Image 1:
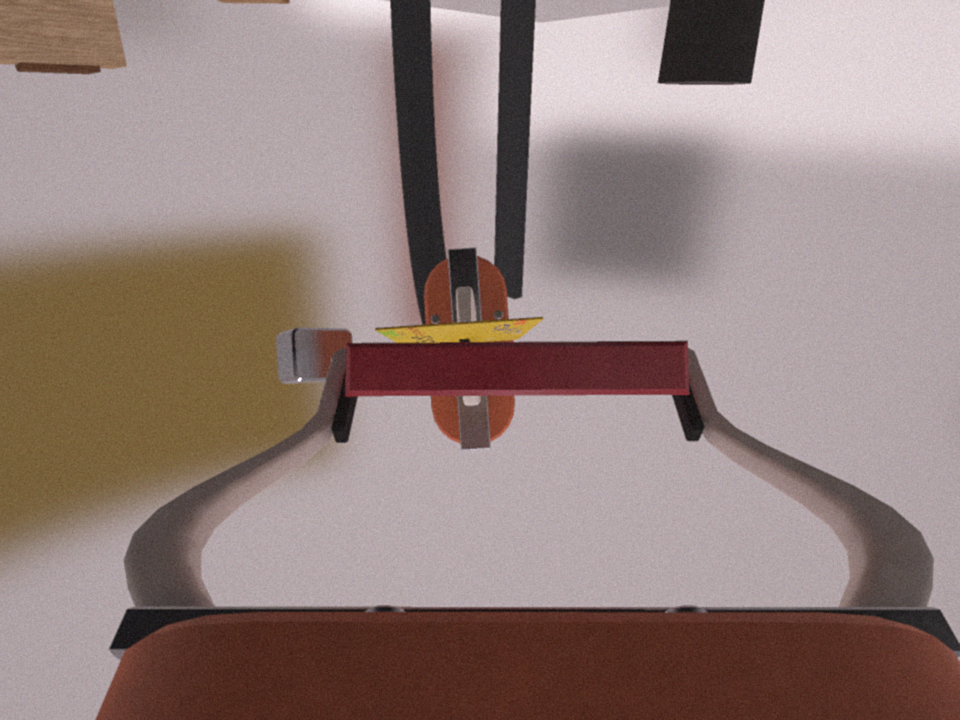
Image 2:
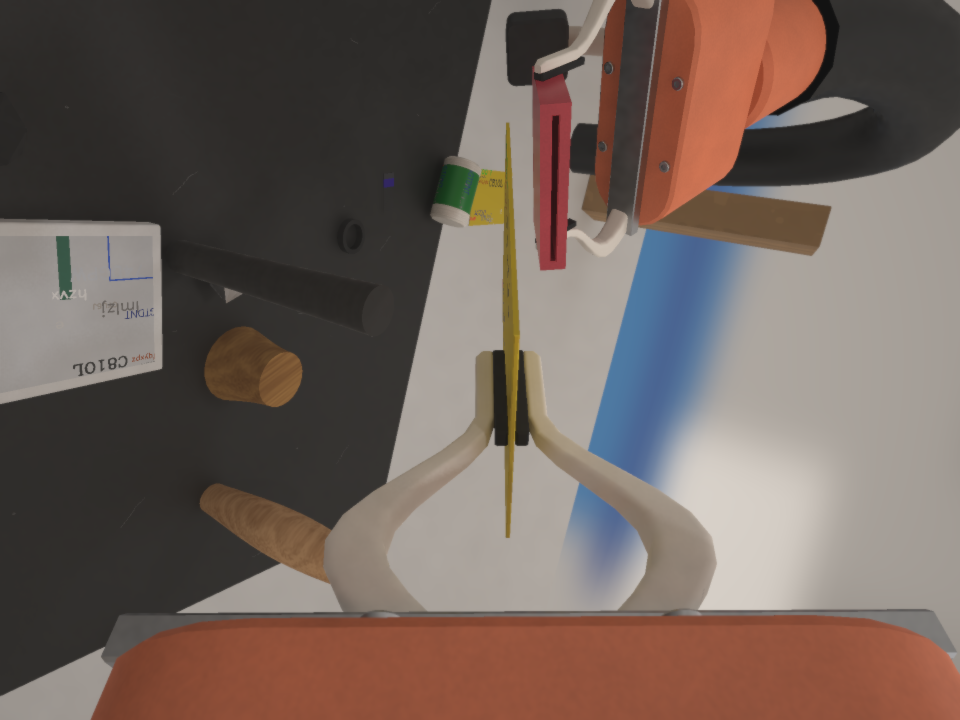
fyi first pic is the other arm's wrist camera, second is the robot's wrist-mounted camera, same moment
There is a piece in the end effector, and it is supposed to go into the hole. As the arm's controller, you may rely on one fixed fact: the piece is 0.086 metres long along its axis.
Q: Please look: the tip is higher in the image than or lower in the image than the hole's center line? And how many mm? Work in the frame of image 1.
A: 18 mm higher
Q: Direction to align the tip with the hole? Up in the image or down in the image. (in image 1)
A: down
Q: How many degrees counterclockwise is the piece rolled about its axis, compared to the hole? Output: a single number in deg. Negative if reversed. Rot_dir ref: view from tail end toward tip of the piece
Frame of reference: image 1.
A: -4
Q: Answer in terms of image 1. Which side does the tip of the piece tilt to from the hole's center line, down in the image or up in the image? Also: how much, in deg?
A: 1° down
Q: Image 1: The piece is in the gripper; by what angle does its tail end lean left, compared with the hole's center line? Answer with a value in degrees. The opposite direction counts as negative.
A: 2
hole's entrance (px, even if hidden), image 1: (509, 375)
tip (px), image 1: (459, 323)
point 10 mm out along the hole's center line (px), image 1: (507, 376)
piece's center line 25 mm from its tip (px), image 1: (460, 330)
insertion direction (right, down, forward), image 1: [-0.02, -0.06, -1.00]
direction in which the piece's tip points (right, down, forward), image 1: [0.03, -0.04, -1.00]
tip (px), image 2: (505, 218)
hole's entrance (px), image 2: (554, 195)
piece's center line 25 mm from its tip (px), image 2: (506, 265)
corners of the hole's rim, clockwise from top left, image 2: (552, 117), (559, 116), (555, 260), (550, 261)
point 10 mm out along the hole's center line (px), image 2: (557, 210)
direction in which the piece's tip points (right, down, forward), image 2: [0.02, -0.67, 0.74]
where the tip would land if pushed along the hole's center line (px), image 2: (501, 160)
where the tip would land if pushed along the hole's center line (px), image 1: (451, 304)
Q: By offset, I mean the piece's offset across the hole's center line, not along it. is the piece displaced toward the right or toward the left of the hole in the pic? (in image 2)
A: toward the left
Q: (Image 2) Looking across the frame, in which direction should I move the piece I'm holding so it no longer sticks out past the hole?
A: To the right.
